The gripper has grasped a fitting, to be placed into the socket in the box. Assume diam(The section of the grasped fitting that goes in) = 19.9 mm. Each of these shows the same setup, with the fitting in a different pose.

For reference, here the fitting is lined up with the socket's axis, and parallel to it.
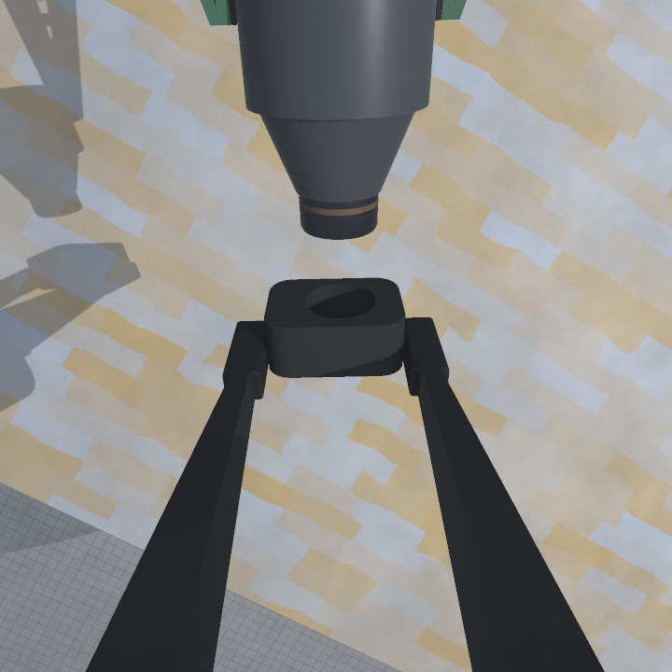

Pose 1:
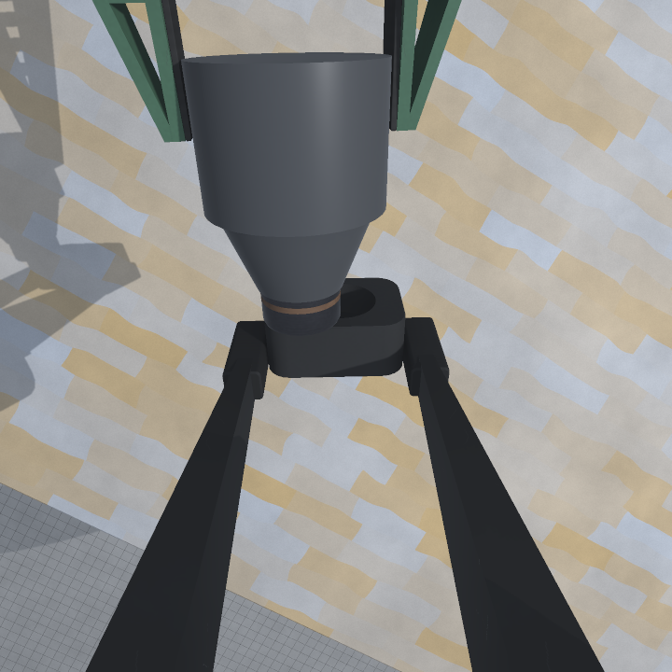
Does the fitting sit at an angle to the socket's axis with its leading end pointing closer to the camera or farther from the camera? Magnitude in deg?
closer, 2 deg
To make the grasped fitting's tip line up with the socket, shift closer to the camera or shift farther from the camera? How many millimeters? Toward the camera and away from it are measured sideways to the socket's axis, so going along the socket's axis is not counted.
farther, 13 mm
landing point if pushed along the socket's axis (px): (302, 324)

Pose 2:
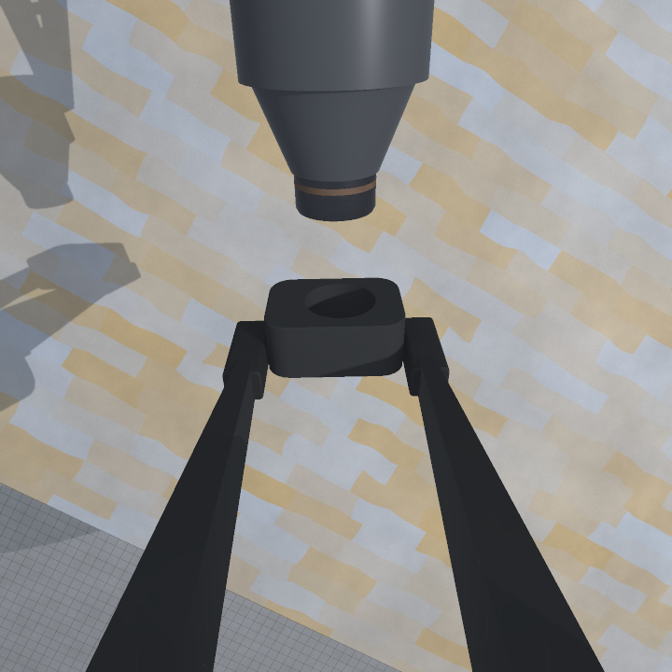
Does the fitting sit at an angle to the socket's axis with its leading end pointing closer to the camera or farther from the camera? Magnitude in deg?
0 deg
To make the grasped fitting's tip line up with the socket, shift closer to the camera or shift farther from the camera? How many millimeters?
farther, 2 mm
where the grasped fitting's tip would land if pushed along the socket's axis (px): (337, 303)

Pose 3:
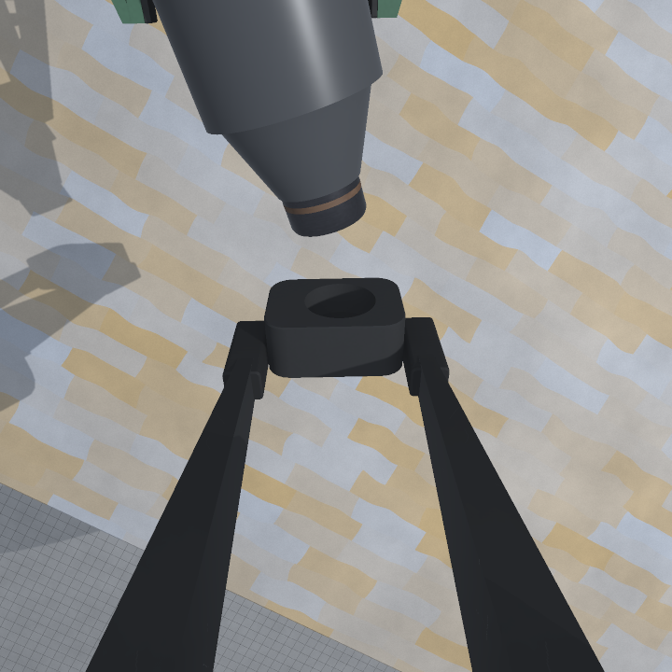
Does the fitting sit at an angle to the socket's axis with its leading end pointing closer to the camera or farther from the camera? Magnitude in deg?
farther, 2 deg
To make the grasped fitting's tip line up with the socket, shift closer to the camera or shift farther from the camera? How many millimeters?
farther, 1 mm
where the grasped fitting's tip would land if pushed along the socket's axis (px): (331, 301)

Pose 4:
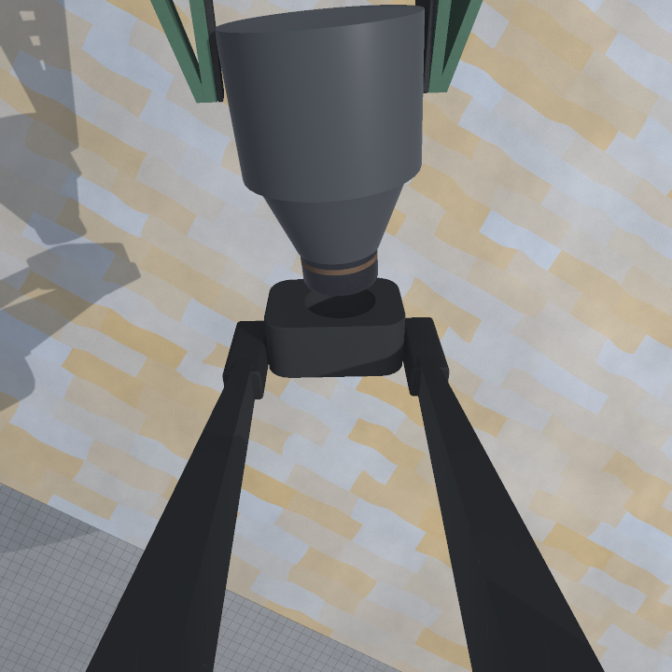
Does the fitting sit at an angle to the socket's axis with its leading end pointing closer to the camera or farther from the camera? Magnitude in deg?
farther, 4 deg
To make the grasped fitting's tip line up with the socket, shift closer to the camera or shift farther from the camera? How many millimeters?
farther, 4 mm
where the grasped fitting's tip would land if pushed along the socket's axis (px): (341, 306)
